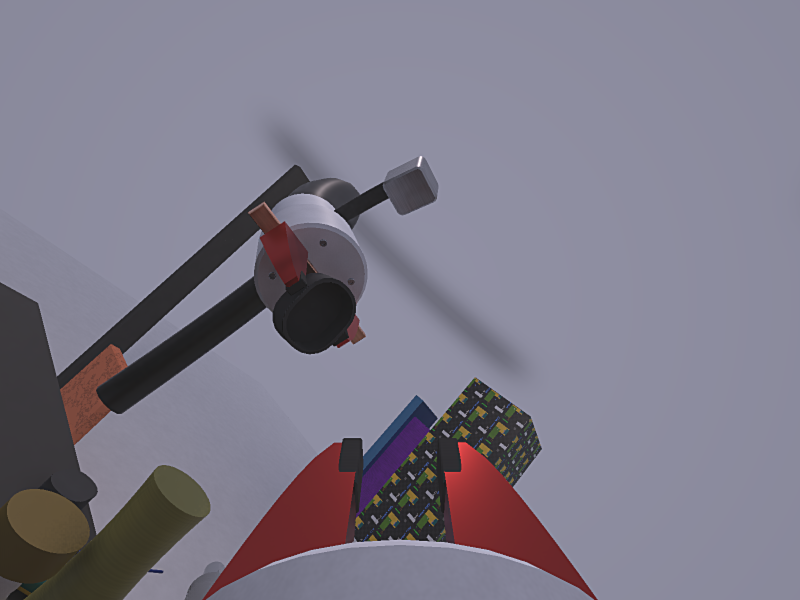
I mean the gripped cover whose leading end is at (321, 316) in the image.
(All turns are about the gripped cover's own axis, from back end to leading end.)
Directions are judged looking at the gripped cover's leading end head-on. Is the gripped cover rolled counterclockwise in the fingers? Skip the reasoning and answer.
yes
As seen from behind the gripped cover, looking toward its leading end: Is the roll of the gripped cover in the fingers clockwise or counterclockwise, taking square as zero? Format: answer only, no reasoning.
clockwise
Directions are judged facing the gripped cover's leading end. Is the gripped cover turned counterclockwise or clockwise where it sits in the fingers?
counterclockwise
